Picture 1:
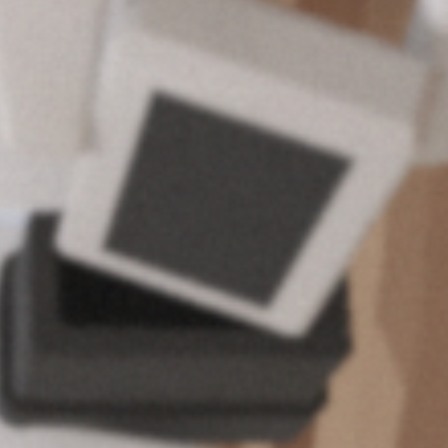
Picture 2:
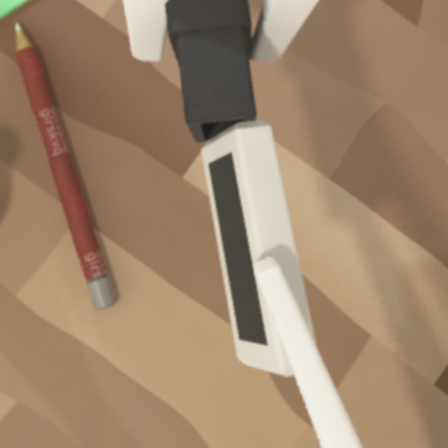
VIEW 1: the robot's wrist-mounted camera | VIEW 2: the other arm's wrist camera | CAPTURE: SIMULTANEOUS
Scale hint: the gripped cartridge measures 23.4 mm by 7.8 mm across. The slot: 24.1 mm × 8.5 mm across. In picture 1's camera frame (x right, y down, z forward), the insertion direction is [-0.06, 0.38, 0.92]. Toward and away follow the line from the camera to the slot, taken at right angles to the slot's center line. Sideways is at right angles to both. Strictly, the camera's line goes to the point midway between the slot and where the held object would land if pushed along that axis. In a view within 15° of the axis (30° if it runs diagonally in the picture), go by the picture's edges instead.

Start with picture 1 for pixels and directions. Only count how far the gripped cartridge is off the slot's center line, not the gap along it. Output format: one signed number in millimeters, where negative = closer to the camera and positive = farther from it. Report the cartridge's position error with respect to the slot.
1.7
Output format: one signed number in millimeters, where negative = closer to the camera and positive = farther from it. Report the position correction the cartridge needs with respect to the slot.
-1.7
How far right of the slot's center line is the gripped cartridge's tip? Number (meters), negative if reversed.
-0.0010
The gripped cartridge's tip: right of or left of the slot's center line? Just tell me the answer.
left
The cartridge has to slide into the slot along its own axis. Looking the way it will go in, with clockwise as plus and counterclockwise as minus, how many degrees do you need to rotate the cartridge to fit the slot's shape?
-20.1°
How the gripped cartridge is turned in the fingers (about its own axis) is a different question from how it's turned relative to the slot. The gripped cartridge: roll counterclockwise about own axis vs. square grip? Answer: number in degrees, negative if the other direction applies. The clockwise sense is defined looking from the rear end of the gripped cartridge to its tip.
-20.1
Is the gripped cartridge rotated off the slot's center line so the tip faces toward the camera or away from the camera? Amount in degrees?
toward, 3.0°
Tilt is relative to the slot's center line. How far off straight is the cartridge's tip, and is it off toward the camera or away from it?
3.0°, toward the camera
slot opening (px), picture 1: (189, 282)
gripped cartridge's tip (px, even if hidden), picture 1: (188, 260)
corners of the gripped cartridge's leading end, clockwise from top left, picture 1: (88, 195), (306, 273), (290, 326), (69, 246)
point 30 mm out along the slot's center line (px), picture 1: (246, 176)
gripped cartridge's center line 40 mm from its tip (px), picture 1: (269, 76)
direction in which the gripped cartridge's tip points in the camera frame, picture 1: [-0.07, 0.43, 0.90]
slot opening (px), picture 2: (222, 130)
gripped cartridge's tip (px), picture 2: (232, 131)
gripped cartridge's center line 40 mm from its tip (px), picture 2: (272, 339)
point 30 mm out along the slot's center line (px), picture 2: (242, 283)
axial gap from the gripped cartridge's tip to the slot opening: 0.0004 m
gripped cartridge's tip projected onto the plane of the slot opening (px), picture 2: (232, 129)
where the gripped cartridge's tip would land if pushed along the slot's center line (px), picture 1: (187, 261)
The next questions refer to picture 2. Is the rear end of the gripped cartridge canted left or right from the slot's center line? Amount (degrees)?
right, 3.2°
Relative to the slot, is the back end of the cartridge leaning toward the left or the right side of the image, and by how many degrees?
Toward the right side, 3.2 degrees
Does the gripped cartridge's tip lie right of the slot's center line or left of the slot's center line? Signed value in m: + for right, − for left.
0.0020
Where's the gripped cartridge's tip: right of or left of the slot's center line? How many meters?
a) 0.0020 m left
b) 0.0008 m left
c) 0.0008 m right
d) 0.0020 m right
d
